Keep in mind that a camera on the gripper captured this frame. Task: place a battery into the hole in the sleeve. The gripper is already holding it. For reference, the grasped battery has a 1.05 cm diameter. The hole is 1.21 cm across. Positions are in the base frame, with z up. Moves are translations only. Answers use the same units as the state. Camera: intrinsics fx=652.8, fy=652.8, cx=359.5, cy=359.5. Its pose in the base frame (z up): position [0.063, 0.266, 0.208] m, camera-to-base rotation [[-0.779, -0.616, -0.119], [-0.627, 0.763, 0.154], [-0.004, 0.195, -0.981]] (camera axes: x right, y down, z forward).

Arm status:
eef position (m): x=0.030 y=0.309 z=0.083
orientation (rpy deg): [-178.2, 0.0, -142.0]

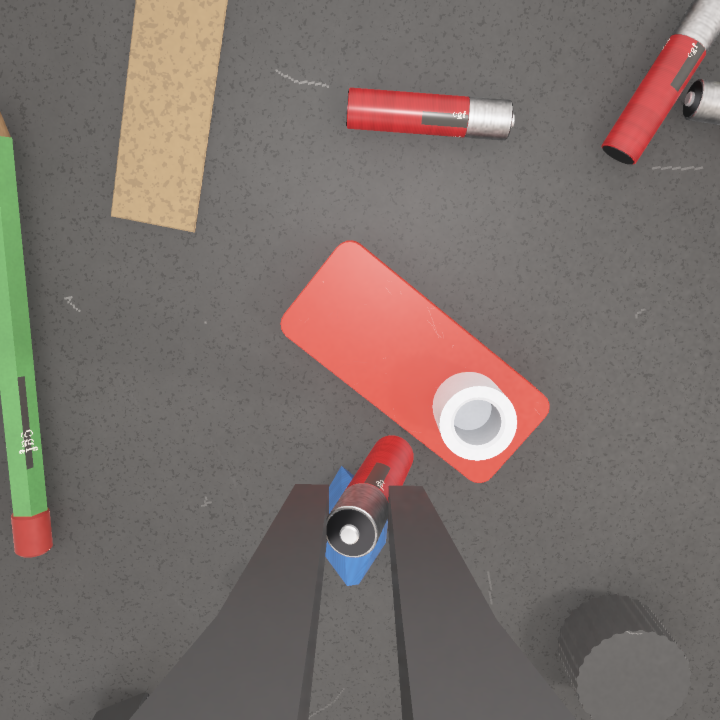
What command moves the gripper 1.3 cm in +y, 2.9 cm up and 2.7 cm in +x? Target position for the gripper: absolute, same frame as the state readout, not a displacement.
x=0.057 y=0.322 z=0.112
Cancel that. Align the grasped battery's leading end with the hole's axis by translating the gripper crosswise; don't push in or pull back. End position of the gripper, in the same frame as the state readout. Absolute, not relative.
x=0.018 y=0.290 z=0.083
